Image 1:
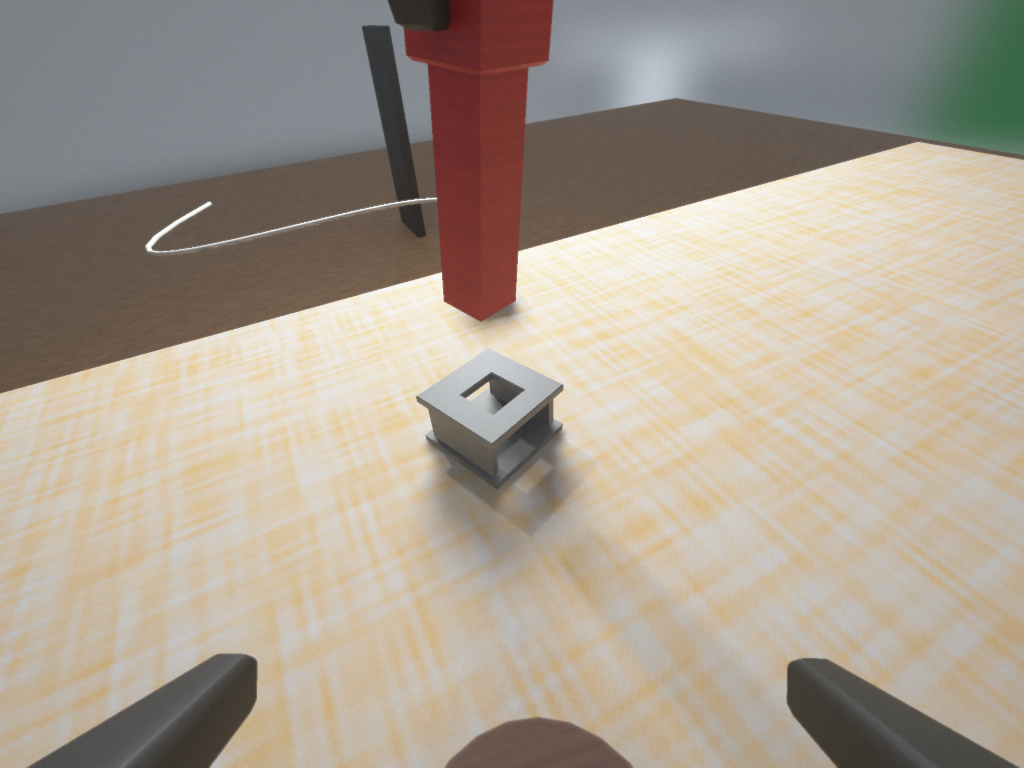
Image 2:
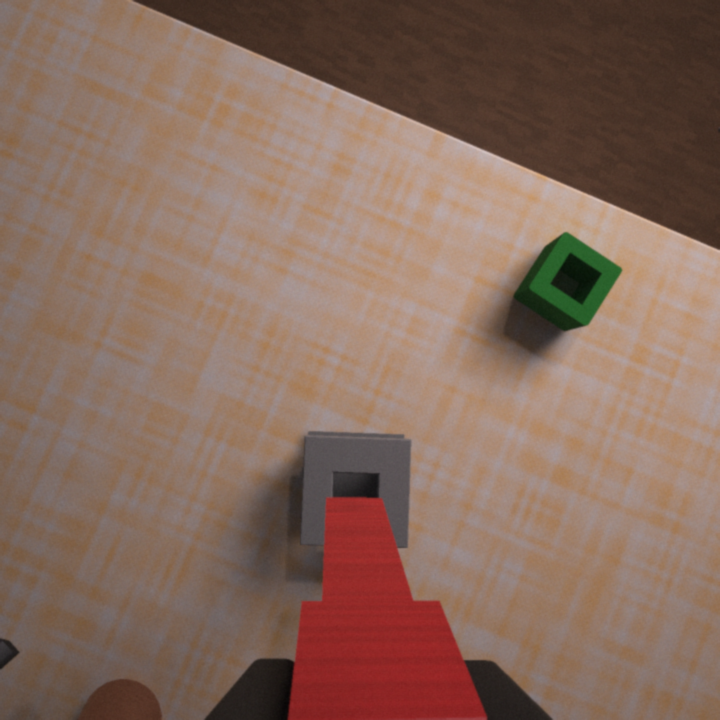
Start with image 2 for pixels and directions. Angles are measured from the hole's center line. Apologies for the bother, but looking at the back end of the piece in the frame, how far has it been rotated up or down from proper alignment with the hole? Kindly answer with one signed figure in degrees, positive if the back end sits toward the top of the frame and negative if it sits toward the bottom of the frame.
-6°
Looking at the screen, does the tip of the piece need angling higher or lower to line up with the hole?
Lower
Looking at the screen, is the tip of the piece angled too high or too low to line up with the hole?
Too high
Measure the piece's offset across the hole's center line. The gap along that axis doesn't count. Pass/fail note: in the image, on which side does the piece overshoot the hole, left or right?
Left
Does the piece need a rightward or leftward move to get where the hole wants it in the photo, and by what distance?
Rightward, 2 mm
